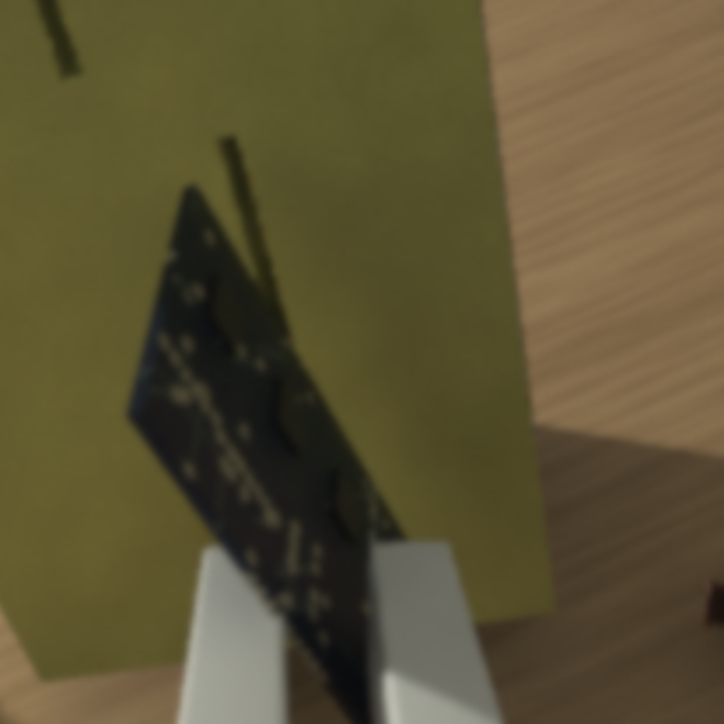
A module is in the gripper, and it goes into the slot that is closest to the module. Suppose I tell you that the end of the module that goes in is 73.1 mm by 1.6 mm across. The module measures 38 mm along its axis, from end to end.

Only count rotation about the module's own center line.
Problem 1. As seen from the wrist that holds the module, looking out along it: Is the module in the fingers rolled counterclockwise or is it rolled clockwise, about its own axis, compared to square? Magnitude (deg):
counterclockwise, 25.5 degrees
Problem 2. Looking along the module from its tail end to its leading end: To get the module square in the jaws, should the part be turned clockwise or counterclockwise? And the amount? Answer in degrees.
clockwise, 25.5 degrees
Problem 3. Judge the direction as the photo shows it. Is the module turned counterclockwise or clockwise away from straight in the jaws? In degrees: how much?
counterclockwise, 25.5 degrees
